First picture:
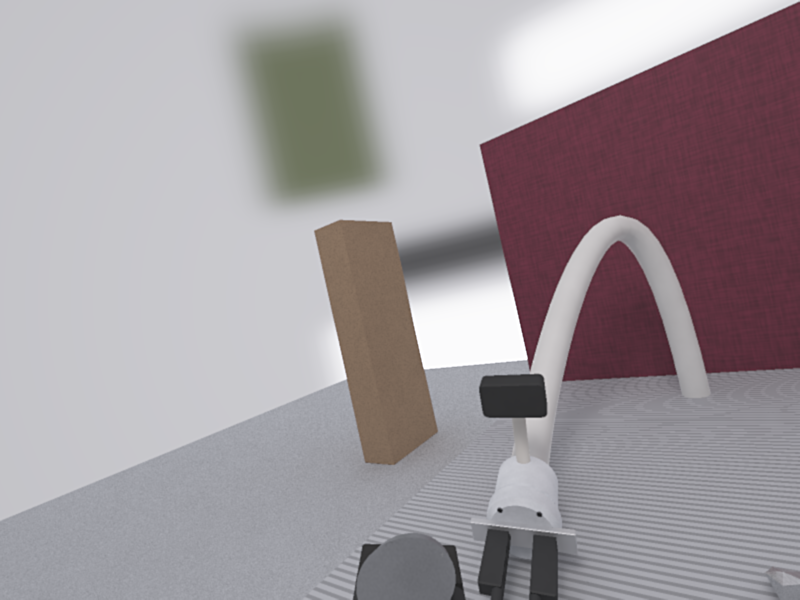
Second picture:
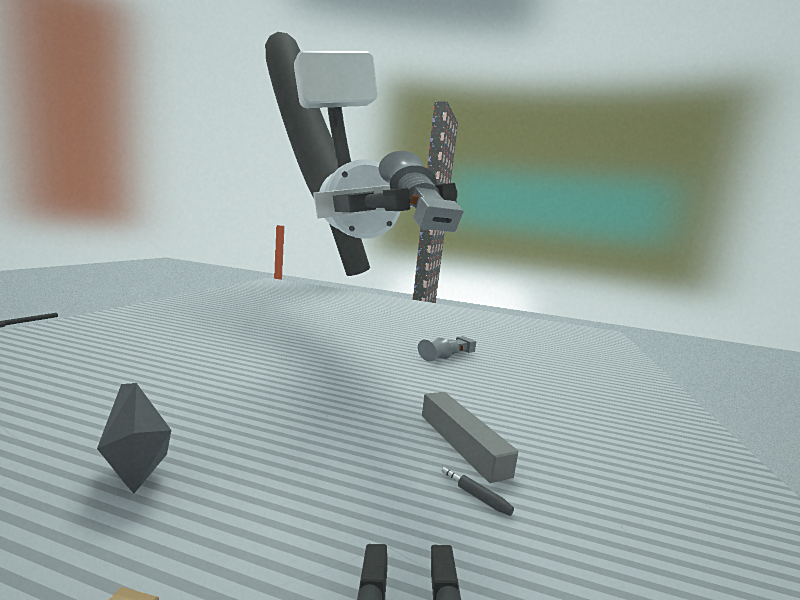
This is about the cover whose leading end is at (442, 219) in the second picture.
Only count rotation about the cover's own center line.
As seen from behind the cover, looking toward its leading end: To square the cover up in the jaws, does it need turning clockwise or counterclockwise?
Clockwise
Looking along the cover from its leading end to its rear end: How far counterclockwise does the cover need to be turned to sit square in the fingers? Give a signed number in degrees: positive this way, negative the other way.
13
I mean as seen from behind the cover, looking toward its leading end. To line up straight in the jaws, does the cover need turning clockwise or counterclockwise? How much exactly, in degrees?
13 degrees clockwise
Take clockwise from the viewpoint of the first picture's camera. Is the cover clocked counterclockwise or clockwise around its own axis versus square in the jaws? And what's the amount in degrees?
13 degrees counterclockwise
